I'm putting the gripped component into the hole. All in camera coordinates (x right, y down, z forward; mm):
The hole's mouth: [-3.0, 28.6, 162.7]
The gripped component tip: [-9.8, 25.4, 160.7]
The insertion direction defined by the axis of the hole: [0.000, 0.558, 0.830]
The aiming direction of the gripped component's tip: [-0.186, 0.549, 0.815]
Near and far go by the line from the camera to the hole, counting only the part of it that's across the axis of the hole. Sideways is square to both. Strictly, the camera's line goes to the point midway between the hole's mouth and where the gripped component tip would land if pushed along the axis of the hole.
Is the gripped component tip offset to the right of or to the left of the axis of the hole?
left
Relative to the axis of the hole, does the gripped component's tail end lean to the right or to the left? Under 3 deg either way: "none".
right
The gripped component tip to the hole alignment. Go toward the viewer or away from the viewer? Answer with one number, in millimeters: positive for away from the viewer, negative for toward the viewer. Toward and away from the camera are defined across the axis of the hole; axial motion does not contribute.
-2.2
